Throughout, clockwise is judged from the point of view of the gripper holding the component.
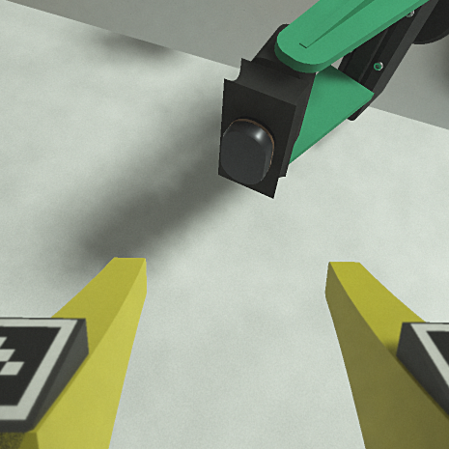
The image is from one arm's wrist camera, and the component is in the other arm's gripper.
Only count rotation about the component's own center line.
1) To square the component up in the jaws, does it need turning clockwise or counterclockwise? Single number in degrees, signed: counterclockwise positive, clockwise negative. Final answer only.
6

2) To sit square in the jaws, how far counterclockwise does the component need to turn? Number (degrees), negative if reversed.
6
